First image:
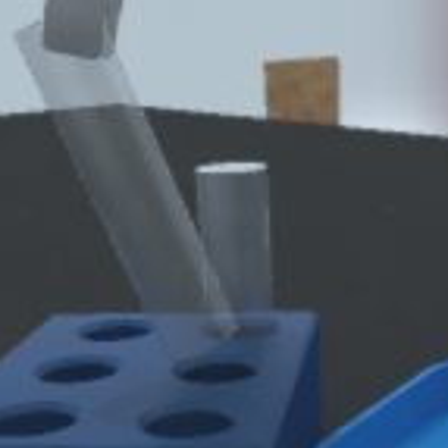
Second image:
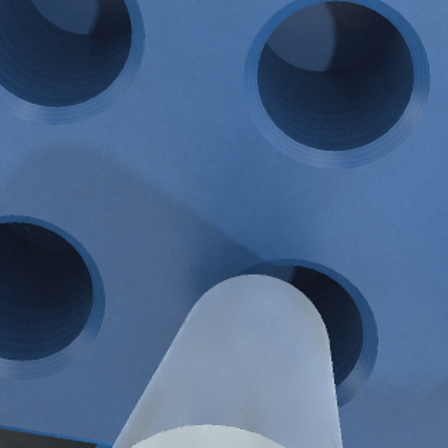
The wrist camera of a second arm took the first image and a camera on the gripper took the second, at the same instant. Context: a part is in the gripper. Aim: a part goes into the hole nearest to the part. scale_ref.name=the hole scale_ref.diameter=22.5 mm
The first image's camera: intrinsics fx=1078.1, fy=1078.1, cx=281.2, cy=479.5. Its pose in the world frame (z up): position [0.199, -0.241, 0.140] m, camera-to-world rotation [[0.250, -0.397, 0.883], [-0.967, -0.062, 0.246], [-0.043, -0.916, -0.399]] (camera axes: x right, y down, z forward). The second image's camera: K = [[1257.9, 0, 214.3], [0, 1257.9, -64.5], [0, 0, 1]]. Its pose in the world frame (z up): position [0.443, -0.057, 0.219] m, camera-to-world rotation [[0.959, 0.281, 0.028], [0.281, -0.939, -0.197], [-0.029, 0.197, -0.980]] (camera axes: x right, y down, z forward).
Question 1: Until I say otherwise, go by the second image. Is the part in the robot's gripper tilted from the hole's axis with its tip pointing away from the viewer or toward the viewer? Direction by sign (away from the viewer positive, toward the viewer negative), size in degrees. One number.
20

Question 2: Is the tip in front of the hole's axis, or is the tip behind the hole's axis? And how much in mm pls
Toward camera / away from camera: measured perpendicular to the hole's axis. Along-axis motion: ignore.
in front, 4 mm

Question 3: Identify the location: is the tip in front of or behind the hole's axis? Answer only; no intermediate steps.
in front

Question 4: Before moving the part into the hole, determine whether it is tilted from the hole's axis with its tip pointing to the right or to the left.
right
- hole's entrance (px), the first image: (218, 368)
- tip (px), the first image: (203, 344)
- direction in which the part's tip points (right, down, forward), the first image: [0.37, 0.83, 0.42]
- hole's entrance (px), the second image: (288, 341)
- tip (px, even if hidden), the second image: (254, 350)
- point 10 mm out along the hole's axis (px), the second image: (290, 378)
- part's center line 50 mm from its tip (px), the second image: (237, 439)
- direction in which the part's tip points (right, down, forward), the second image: [0.07, 0.14, 0.99]
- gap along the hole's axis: 9 mm
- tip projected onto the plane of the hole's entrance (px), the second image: (254, 320)
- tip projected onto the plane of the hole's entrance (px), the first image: (205, 374)

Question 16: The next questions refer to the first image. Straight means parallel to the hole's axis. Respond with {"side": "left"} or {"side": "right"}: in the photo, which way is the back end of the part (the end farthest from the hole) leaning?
{"side": "left"}

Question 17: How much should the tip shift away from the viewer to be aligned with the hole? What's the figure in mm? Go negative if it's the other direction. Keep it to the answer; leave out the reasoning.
5

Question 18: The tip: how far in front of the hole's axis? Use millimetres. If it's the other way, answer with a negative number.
5

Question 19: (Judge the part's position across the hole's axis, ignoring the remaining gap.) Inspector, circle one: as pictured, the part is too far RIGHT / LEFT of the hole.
Left
